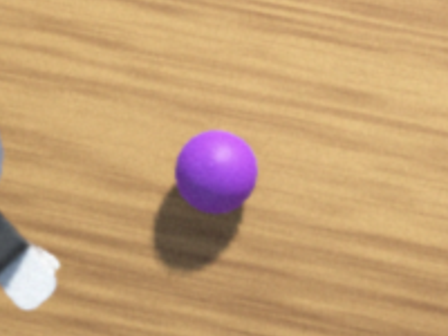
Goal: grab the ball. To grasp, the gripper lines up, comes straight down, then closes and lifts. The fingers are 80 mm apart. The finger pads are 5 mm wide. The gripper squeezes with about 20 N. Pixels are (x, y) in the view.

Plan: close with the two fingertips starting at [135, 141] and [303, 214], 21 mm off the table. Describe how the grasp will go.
It's held firmly, and lifts cleanly.
